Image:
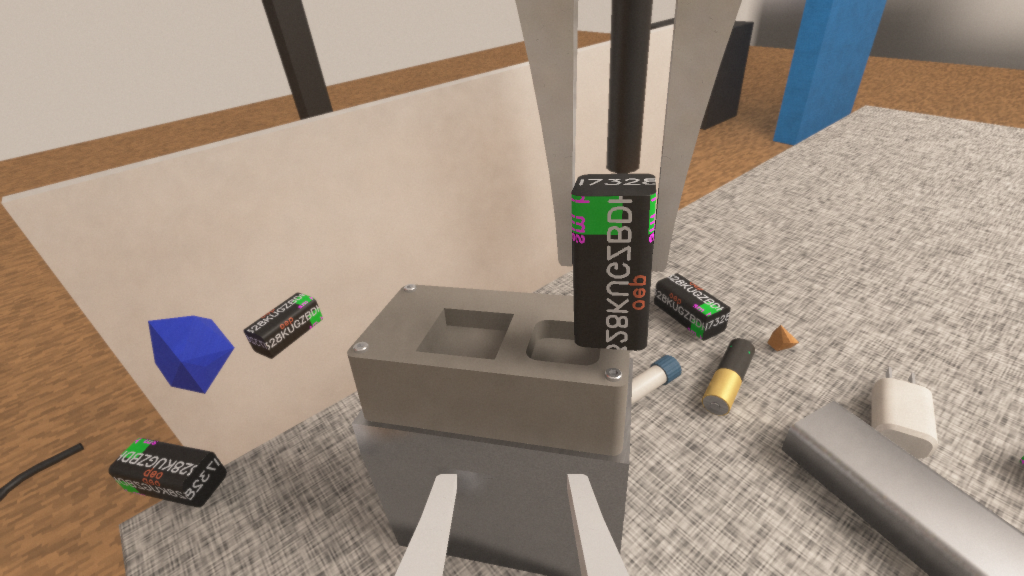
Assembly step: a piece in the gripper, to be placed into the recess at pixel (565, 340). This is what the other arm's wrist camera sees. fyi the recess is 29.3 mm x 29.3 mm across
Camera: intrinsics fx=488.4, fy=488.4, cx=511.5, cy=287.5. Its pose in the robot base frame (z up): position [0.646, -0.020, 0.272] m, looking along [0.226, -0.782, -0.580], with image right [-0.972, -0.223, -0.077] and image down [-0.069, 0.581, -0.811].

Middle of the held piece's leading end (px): (611, 329)
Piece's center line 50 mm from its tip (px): (614, 203)
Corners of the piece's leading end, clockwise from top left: (580, 310), (646, 314), (647, 351), (572, 346)
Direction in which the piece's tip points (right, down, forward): [0.08, 0.89, 0.46]
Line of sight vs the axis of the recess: 54 degrees
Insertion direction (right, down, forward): [0.05, 0.87, 0.49]
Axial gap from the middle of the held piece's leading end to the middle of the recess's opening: 11.7 mm
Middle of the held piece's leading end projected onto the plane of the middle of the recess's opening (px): (610, 354)
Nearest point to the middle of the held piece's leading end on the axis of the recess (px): (565, 317)
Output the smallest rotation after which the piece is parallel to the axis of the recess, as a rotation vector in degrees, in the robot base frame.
[-2, -2, 0]
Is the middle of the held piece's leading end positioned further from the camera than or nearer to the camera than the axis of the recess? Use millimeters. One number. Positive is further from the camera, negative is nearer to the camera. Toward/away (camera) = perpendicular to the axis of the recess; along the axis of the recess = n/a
-7.6
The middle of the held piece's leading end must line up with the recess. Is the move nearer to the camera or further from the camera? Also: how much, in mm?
Further, 7.6 mm
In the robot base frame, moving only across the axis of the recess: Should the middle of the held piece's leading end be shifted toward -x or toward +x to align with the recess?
+x
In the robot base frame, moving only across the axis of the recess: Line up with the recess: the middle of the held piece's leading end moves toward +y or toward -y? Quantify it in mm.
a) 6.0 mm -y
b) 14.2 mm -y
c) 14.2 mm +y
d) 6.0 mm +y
a
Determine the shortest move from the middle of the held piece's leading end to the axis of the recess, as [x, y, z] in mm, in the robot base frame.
[18.6, -6.0, -0.7]
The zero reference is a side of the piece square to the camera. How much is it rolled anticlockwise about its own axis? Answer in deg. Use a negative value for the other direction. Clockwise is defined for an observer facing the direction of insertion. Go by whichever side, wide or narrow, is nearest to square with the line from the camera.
-3
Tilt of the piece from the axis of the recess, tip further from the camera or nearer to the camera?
Nearer
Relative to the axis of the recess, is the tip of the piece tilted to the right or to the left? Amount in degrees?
Right, 2 degrees
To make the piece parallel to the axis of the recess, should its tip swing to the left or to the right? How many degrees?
Left, 2 degrees
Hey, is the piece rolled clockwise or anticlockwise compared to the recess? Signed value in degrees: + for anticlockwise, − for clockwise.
0
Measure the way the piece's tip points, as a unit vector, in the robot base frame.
[-0.03, 0.14, -0.99]
